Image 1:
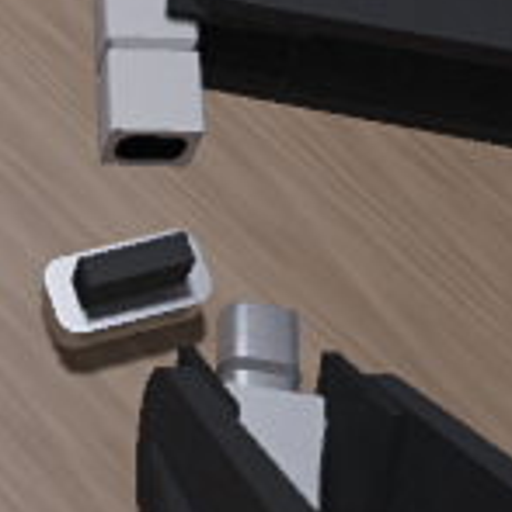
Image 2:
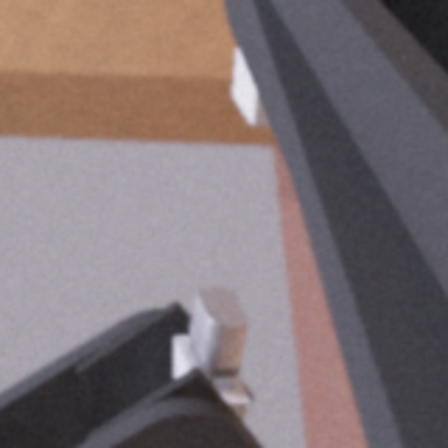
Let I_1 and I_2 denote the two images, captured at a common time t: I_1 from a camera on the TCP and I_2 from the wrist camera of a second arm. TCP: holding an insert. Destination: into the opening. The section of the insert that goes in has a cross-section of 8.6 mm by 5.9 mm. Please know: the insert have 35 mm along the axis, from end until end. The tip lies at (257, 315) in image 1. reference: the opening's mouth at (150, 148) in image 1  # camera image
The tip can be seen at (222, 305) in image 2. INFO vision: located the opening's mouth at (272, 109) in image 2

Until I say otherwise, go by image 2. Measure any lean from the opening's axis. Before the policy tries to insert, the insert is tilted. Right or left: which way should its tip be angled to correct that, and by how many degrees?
Left, 4 degrees

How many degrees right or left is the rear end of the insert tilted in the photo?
4° left.

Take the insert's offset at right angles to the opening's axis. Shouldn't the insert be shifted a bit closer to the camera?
No

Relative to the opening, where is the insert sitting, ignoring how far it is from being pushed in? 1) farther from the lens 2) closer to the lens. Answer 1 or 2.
2

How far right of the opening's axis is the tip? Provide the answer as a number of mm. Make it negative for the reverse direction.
-4

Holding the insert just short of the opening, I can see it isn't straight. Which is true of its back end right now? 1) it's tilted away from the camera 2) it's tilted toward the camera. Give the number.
1

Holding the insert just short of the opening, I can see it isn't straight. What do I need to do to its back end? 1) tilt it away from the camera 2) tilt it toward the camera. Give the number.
2

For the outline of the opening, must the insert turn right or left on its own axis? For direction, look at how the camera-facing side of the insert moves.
Left
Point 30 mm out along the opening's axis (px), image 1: (162, 371)
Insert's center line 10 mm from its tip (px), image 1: (257, 396)
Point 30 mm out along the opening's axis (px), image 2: (255, 299)
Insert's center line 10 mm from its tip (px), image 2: (212, 365)
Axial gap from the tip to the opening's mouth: 26 mm
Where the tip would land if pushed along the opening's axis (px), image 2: (236, 134)
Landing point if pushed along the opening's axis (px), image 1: (240, 120)

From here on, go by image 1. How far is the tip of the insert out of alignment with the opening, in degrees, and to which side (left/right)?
4 degrees, right
